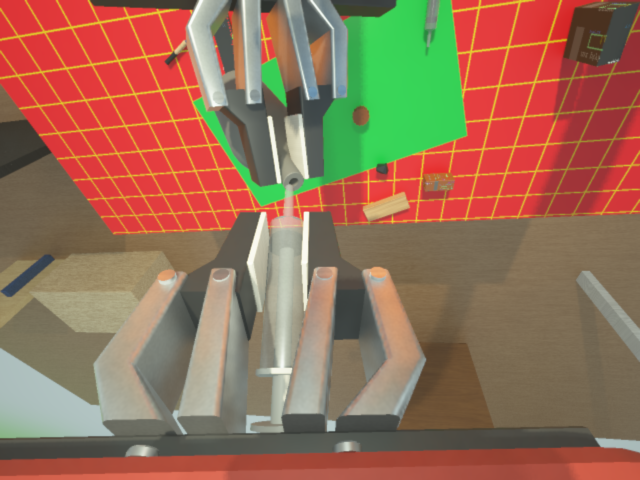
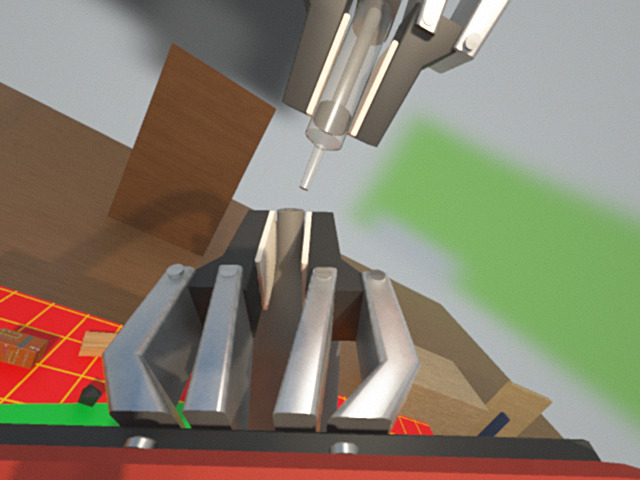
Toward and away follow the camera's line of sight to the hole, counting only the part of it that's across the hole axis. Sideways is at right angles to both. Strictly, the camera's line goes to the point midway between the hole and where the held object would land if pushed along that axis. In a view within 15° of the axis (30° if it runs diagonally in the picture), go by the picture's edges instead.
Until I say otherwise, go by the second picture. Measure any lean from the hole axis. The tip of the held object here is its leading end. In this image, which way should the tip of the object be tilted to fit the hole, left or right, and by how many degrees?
Right, 22 degrees

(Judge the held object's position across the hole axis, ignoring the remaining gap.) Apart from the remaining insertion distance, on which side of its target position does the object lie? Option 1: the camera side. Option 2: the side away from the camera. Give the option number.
1

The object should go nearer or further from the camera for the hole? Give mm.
Further, 4.0 mm.

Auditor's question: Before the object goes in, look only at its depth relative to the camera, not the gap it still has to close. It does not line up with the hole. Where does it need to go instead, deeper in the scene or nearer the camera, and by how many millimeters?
Deeper in the scene, 4.0 mm

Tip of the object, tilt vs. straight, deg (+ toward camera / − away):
18°

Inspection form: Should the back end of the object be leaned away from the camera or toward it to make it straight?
The back end should be leaned 18° toward the camera.

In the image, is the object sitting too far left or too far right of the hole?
Right

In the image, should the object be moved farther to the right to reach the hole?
No

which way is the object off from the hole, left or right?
right
